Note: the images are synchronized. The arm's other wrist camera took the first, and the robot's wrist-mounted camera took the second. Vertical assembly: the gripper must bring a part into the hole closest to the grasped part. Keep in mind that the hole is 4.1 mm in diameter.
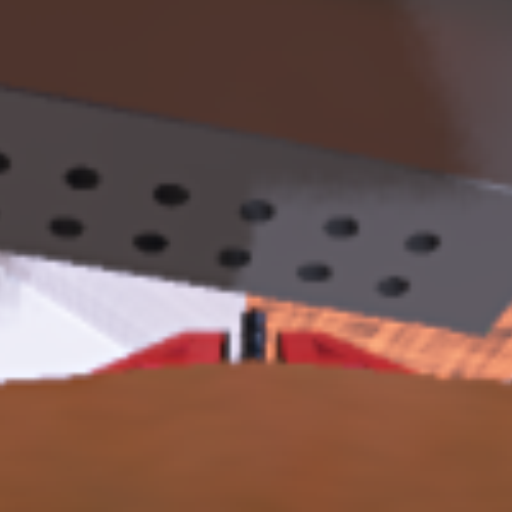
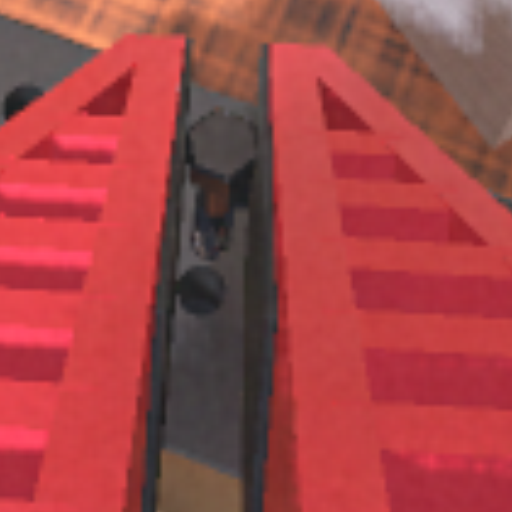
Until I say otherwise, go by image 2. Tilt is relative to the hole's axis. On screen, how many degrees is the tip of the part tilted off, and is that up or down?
4°, down

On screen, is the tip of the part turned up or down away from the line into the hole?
down
